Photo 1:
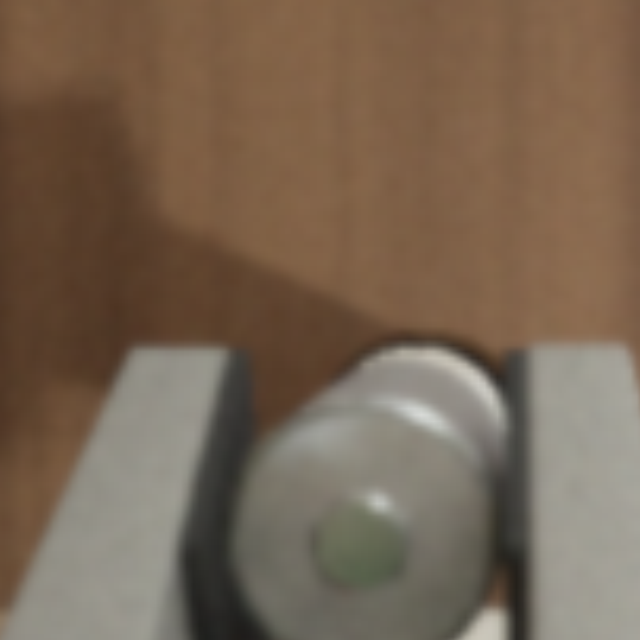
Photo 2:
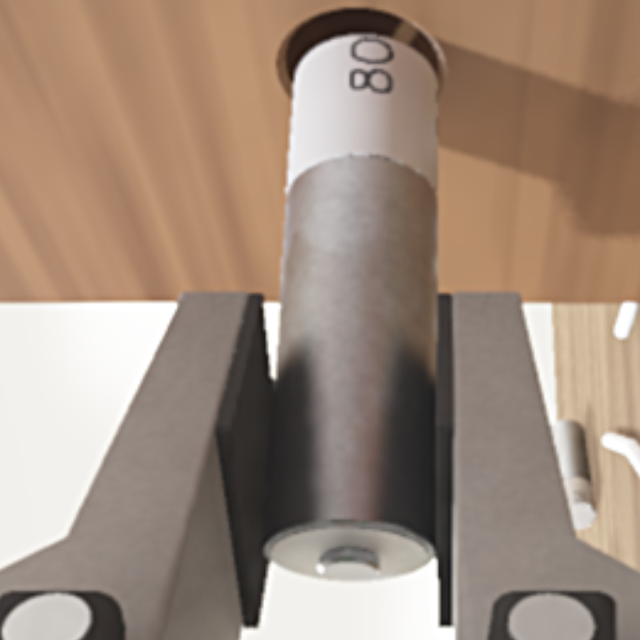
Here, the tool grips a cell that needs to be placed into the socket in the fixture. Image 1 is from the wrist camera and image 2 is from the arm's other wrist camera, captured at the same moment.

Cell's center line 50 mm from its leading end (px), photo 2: (349, 556)
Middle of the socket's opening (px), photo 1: (424, 436)
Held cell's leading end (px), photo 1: (415, 438)
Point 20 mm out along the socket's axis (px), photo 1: (409, 466)
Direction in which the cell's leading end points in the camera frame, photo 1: [0.00, -0.18, 0.98]
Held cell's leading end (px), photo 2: (366, 85)
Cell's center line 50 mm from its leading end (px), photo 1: (361, 541)
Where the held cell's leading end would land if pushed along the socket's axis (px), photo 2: (367, 71)
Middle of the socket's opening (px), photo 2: (361, 71)
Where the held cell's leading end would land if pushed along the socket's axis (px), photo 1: (417, 436)
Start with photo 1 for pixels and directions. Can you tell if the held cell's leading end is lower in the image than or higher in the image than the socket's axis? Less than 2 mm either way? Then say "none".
none
